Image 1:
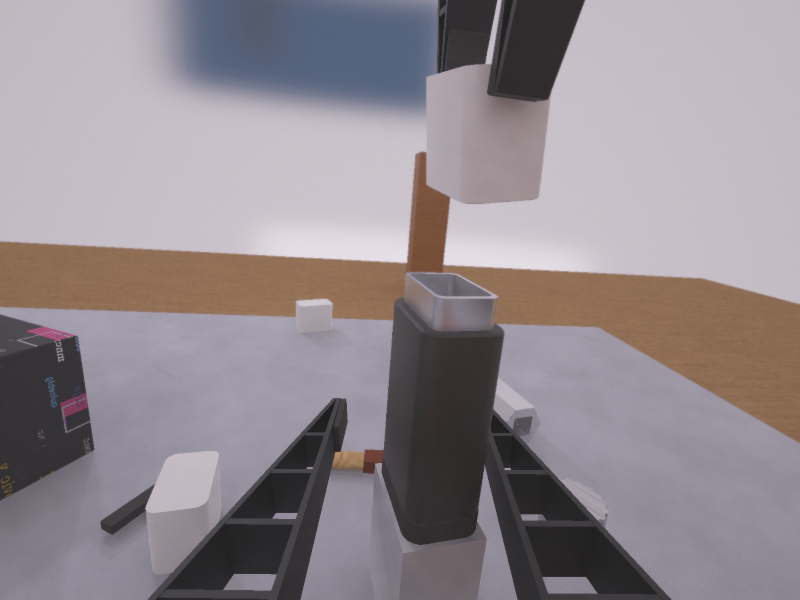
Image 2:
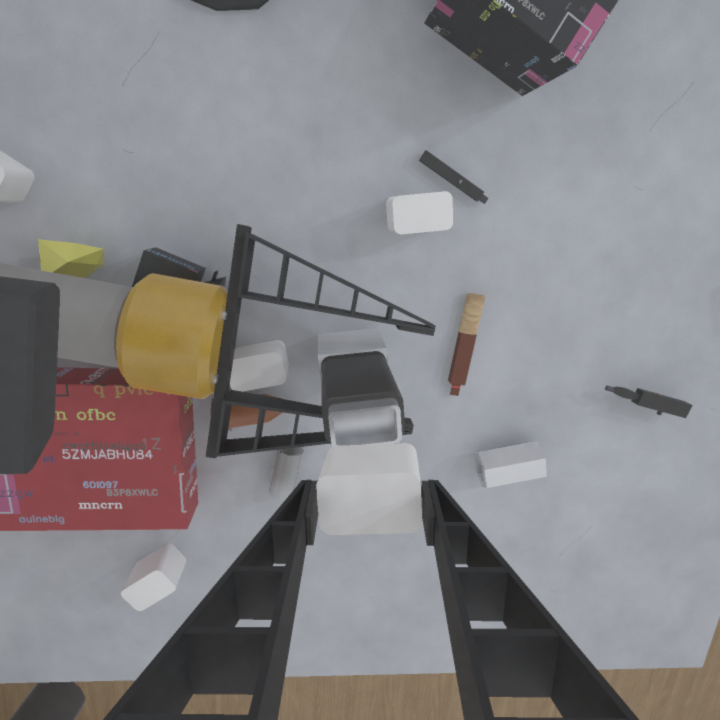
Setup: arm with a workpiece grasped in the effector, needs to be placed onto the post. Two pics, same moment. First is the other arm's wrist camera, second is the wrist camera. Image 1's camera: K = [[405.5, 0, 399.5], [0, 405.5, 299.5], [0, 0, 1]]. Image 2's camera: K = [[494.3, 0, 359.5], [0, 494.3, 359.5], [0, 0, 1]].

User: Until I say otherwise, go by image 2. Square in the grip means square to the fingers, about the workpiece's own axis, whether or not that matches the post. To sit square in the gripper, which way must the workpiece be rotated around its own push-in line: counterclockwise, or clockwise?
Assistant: It must be rotated clockwise, by 3 degrees.

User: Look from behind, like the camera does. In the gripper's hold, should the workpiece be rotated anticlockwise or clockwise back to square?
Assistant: It should be rotated clockwise by 3 degrees.

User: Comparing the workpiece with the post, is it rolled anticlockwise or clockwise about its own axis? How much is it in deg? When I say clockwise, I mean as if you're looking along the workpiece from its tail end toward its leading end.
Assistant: 1° clockwise

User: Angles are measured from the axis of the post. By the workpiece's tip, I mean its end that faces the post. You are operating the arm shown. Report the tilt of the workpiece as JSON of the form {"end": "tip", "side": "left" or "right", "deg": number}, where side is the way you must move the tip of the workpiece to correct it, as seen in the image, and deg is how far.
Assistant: {"end": "tip", "side": "left", "deg": 7}

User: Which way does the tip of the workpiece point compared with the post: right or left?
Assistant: Right

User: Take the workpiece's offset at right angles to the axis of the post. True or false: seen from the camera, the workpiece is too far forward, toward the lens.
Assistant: False

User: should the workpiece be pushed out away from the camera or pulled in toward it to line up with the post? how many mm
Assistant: pulled in toward the camera, 5 mm

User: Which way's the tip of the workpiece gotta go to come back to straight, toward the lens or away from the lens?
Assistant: Toward

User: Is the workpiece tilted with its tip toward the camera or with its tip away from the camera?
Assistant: It's tilted 9° with its tip away from the camera.
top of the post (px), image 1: [448, 283]
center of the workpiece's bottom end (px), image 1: [477, 190]
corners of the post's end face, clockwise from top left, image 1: [404, 272], [455, 273], [502, 298], [437, 298]
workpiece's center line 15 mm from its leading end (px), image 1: [480, 131]
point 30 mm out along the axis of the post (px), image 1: [459, 174]
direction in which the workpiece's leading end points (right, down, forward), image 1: [0.02, 0.91, 0.42]
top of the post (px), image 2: [365, 427]
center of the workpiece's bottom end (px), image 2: [372, 470]
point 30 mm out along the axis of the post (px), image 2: [372, 462]
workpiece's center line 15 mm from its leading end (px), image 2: [371, 487]
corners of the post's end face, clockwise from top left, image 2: [327, 412], [399, 404], [402, 442], [332, 450]
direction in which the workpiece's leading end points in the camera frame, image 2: [0.07, -0.17, 0.98]
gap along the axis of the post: 26 mm
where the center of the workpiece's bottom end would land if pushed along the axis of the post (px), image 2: [366, 439]
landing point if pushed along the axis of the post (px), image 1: [465, 284]

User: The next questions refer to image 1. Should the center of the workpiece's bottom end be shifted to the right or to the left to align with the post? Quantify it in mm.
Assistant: 5 mm left

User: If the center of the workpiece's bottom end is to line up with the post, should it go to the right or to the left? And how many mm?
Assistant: 5 mm left

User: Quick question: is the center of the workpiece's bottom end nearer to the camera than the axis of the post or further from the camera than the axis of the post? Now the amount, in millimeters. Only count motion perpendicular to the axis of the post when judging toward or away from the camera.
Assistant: 2 mm further
